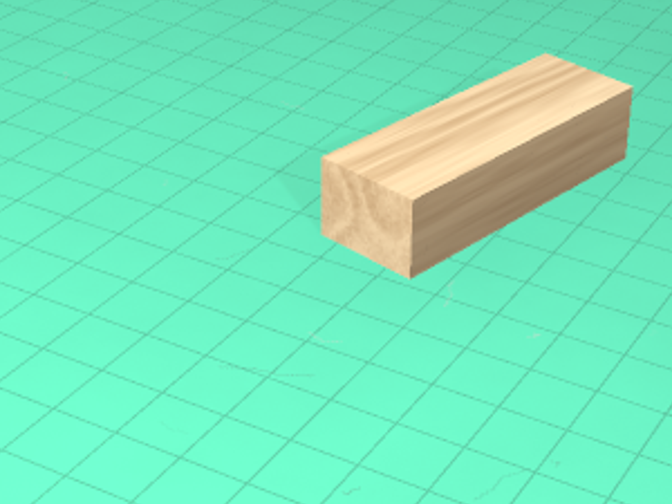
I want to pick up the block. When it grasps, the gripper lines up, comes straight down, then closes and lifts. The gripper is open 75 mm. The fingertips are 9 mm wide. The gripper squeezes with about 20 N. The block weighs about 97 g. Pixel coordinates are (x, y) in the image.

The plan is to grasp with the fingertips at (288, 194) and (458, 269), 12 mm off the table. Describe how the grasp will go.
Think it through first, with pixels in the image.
Way in: clear.
The fingers overlap it by 19 mm from their tips.
Width at the pads: 41 mm
Once gripped, the pads press on it head-on.
Weight: about 97 g
Center of mass: (483, 157), 62 mm horizontally from the middle of where it's gripped
The pads can hold that.
Answer: It's held firmly, and lifts cleanly.
